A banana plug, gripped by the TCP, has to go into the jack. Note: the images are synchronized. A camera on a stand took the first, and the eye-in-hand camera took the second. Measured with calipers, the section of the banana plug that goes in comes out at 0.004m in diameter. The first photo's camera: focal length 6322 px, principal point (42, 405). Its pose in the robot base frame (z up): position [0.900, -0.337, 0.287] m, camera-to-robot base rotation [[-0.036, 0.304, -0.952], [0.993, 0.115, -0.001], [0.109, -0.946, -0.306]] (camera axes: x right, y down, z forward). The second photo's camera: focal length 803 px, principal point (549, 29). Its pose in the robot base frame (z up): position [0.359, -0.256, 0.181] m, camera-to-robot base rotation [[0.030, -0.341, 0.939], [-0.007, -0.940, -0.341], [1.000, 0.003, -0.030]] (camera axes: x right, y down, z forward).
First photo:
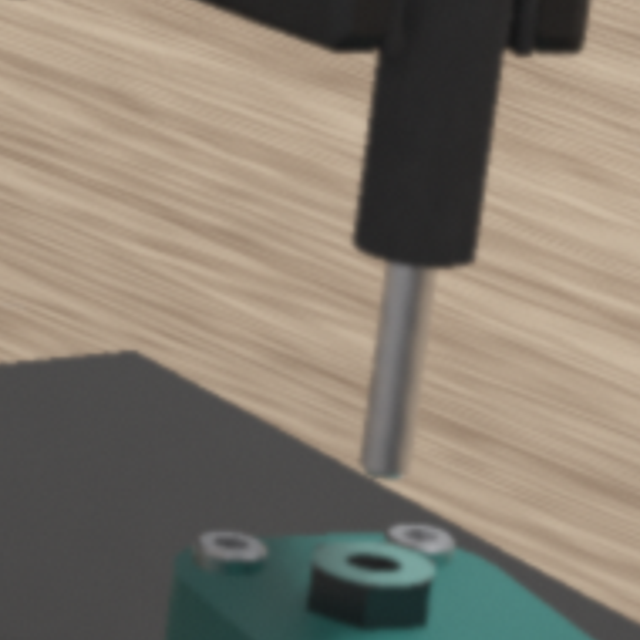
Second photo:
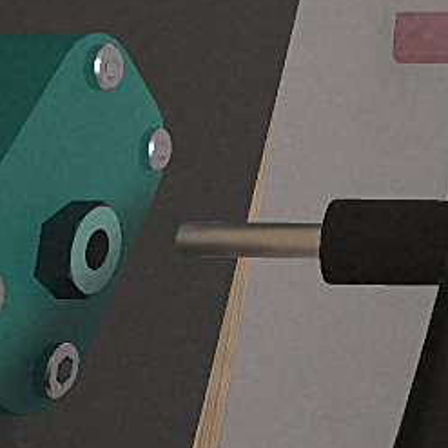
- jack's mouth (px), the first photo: (373, 563)
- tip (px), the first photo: (383, 473)
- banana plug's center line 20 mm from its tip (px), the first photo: (417, 225)
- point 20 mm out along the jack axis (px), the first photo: (406, 319)
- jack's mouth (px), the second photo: (96, 249)
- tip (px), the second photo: (179, 238)
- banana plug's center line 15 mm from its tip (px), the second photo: (307, 240)
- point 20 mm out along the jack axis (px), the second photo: (271, 251)
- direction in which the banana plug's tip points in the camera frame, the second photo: [-1.00, 0.00, 0.04]
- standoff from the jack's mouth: 8 mm
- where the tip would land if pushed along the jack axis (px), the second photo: (110, 238)
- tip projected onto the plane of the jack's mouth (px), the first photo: (370, 574)

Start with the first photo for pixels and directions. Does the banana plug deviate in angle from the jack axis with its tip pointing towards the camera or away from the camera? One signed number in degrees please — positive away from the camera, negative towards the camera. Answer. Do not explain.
0

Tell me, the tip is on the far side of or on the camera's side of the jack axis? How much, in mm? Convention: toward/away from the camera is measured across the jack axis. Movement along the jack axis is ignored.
3 mm to the camera's side

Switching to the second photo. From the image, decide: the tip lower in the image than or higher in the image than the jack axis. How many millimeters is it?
1 mm higher
